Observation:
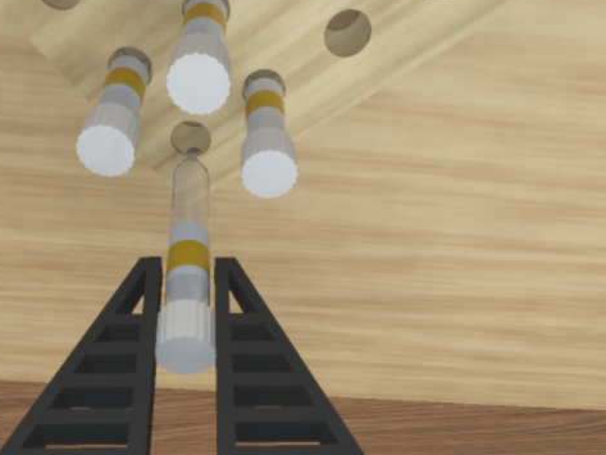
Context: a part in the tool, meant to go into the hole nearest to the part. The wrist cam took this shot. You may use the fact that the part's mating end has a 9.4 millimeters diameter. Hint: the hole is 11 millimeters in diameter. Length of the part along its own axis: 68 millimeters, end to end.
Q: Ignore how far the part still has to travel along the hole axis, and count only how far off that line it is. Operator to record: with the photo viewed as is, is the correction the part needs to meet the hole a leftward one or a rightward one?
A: Leftward
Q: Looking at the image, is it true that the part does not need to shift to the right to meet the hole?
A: Yes
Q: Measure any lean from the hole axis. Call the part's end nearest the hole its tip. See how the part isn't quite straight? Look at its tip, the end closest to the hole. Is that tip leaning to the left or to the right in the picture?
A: Left
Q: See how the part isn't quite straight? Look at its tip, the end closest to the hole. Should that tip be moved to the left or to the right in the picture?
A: Right
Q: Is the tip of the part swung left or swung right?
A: It's swung left.
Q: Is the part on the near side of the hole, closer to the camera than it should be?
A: No
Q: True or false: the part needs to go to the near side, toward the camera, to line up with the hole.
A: True
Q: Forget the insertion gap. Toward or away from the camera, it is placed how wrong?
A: Too far away from the camera
